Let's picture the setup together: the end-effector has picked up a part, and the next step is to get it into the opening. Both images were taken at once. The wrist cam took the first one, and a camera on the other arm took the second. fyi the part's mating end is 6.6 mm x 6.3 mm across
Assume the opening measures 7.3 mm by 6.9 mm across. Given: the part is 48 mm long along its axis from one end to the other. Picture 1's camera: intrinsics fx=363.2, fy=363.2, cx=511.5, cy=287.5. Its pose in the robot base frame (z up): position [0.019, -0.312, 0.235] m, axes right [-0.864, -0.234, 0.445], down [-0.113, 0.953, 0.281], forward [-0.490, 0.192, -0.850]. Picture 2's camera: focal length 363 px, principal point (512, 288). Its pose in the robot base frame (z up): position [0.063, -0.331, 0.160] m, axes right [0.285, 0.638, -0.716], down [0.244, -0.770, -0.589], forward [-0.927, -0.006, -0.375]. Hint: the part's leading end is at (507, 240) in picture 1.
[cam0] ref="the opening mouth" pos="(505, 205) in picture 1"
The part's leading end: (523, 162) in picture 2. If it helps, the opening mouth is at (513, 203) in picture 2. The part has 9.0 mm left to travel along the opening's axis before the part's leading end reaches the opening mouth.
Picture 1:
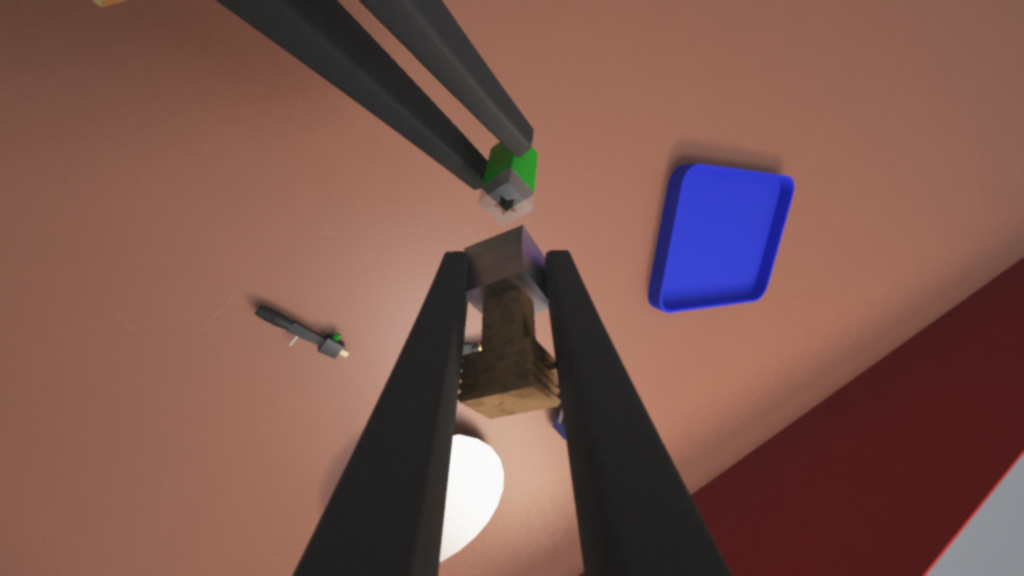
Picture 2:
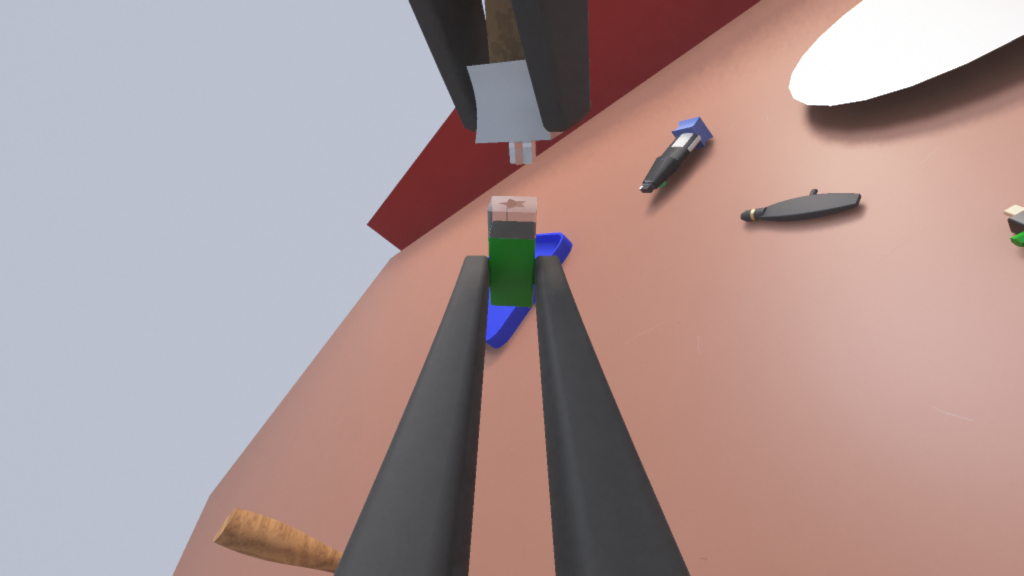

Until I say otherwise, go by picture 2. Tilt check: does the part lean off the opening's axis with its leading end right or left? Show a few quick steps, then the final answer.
Leading end at (523, 162)
20 mm back along its center line: (518, 71)
If it were straight, that would be at (525, 70)
The difference has a component of 7.2 px left
At about 4.44 px/mm, that's 7.2 / 4.44 = 1.6 mm
Its tail end leans asin(1.6 / 20) = 5° that way, so its leading end points right
So: right
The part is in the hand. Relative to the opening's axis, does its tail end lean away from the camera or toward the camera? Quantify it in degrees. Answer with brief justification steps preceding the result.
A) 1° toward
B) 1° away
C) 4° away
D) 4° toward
If it were straight, the part would be seen about 77° from end-on
It's seen about 81° from end-on
Its tail end leans 81 - 77 = 4° away from the camera, so its leading end points toward the camera
So: C
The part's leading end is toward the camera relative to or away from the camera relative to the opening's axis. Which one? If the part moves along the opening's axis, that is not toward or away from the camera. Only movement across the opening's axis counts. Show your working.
Picture 2: leading end at (523, 162), opening at (513, 203)
Picture 1: leading end at (507, 240), opening at (505, 205)
Let g be the gap along the axis, d the offset away from picture 2's camera, and s the offset to the right in picture 2
s ≈ 2.4 mm
In picture 2 it looks 10.1 mm out along the axis: 0.94 g + 0.33 d = 10.1
In picture 1 it looks 2.2 mm across the axis (right is positive): 0.78 d - 0.62 s = 2.2
Solving: g = 9.1 mm, d = 4.7 mm
So: away
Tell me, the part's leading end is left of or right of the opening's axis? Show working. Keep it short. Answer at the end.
Leading end at (523, 162), opening at (513, 203)
Gap along the axis ≈ 9.0 mm
Pushed straight in, it lands at (522, 197)
Its miss has a component of 9.2 px right
Scale that way ≈ 3.84 px/mm
Offset = 9.2 / 3.84 = 2.4 mm
So: right
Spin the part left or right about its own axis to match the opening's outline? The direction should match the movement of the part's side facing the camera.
right
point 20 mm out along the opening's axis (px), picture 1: (497, 256)
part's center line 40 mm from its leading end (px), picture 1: (509, 370)
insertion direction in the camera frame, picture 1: [0.10, -0.79, 0.61]
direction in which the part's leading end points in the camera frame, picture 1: [-0.02, -0.79, 0.61]
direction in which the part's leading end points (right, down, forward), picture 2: [0.07, 0.88, 0.46]
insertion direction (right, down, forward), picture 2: [-0.01, 0.84, 0.54]
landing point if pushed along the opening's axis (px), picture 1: (510, 219)
